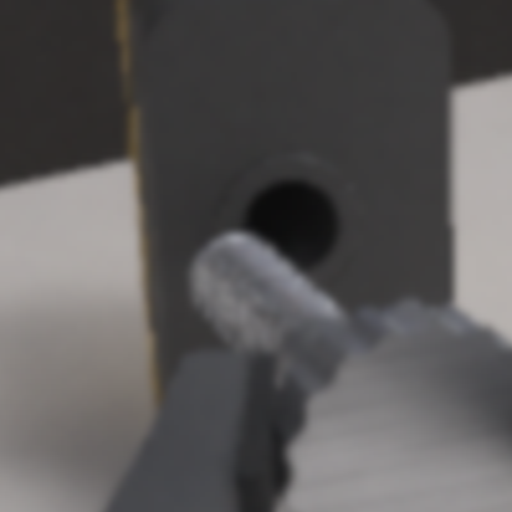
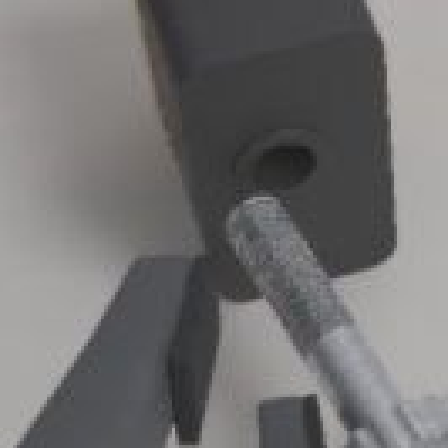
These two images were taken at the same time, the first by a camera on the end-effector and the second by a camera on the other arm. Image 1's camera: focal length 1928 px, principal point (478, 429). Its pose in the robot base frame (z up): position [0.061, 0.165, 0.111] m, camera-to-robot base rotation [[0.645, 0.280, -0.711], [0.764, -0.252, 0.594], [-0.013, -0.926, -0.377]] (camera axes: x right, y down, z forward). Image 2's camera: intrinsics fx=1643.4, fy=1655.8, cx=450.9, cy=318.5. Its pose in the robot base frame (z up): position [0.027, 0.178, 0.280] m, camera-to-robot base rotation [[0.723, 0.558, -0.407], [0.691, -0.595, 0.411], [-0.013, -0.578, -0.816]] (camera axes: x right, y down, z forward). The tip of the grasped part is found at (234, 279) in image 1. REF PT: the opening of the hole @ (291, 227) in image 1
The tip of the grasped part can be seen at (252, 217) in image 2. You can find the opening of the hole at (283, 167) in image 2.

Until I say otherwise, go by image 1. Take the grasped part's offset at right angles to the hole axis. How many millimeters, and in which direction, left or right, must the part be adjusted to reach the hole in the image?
9 mm, right
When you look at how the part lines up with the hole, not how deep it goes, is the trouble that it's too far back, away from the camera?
Yes
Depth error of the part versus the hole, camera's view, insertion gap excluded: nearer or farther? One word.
farther
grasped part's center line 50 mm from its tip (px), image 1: (368, 408)
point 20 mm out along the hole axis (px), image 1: (312, 272)
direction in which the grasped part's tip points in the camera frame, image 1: [-0.39, -0.34, 0.86]
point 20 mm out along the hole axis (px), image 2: (312, 246)
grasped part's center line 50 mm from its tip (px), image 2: (373, 412)
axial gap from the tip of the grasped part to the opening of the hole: 6 mm
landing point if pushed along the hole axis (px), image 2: (244, 194)
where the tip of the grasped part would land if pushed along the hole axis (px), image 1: (229, 265)
